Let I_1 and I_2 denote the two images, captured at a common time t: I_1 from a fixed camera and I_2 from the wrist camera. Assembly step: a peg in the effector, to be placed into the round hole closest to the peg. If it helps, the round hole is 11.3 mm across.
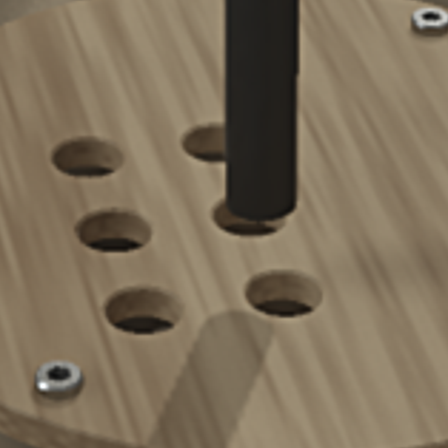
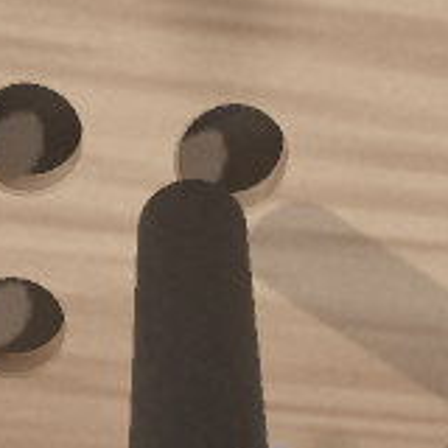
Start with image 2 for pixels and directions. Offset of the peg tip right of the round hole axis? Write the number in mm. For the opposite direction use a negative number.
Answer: -5.2

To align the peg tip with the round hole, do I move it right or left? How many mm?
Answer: Right, 5.2 mm

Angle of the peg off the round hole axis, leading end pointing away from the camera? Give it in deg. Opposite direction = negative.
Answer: -0.4

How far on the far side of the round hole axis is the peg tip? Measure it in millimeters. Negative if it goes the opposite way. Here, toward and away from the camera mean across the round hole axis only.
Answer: 1.3
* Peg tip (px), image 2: (192, 231)
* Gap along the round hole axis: 13.3 mm
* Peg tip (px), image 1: (261, 202)
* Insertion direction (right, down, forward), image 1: [-0.01, 0.83, 0.56]
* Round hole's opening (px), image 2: (233, 159)
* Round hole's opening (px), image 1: (284, 292)

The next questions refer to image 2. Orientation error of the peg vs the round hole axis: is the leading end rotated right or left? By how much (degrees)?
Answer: Right, 2.4°

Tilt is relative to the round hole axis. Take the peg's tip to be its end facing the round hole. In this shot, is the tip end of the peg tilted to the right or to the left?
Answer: It's tilted to the right.
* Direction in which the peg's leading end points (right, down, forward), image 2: [0.01, -0.55, 0.83]
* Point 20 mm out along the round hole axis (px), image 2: (249, 236)
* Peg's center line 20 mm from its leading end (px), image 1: (261, 82)
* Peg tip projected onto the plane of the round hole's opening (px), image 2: (185, 180)
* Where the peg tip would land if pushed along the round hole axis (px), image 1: (258, 277)

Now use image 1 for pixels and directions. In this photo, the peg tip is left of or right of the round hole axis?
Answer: Left

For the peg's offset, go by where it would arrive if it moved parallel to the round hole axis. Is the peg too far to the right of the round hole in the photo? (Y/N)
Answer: N
